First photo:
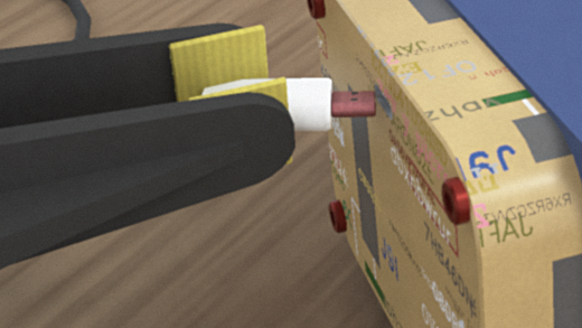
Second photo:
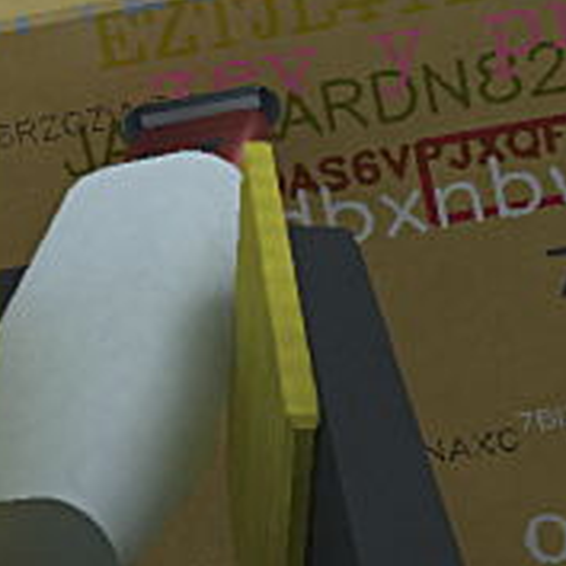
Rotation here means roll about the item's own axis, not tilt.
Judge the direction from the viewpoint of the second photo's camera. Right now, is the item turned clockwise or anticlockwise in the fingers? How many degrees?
27 deg anticlockwise
